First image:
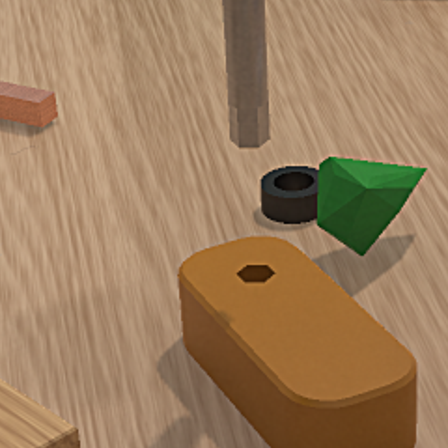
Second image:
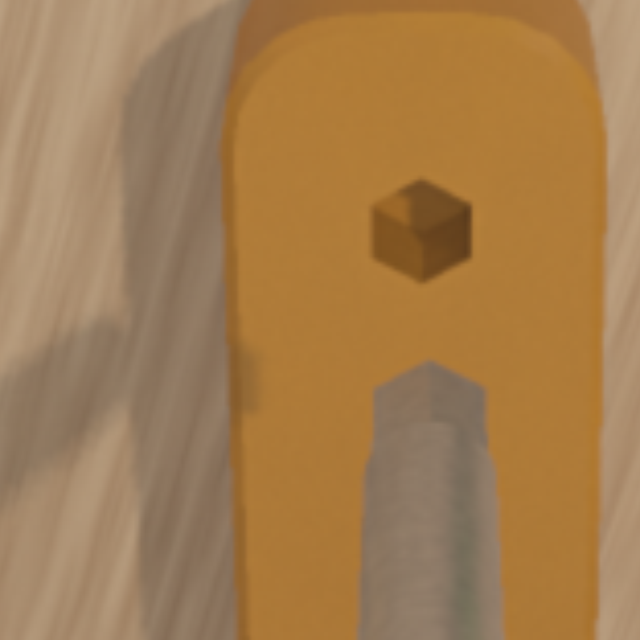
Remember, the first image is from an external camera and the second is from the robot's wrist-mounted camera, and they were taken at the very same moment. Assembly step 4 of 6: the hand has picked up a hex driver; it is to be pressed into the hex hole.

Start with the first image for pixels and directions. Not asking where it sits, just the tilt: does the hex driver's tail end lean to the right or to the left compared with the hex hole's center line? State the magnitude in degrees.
0°
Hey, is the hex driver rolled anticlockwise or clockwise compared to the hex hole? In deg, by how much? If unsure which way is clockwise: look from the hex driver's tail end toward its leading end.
0°
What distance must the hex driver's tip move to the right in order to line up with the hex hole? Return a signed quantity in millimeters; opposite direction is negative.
0
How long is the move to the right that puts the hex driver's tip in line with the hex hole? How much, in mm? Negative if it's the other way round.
0
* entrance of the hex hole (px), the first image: [255, 273]
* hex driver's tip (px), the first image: [250, 141]
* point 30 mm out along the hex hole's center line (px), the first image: [249, 158]
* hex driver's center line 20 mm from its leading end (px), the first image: [246, 57]
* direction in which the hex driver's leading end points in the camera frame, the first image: [0.09, 0.79, 0.60]
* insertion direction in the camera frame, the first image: [0.09, 0.80, 0.59]
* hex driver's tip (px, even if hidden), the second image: [429, 413]
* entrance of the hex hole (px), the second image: [421, 231]
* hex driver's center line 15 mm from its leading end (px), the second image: [430, 517]
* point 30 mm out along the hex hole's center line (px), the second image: [421, 395]
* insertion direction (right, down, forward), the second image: [-0.01, -0.40, 0.92]
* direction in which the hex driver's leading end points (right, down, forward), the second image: [-0.01, -0.41, 0.91]
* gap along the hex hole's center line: 34 mm
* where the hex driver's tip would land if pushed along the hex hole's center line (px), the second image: [429, 226]
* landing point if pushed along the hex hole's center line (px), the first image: [257, 272]
